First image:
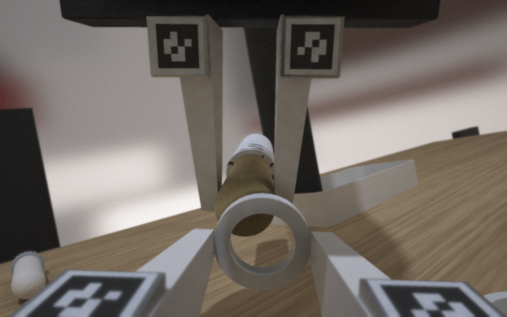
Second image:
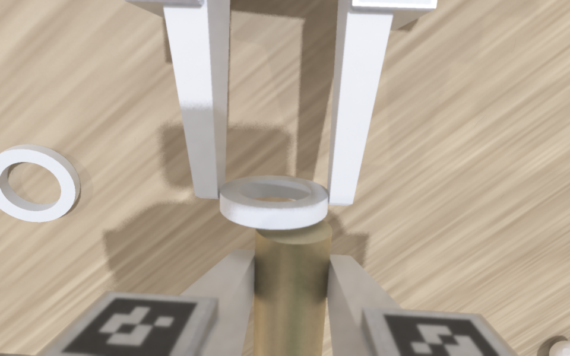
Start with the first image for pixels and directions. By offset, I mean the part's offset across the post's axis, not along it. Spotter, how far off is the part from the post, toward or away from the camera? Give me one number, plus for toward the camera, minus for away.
-9.4 mm
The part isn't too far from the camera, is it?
Yes, it is.
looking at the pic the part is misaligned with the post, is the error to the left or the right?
to the right
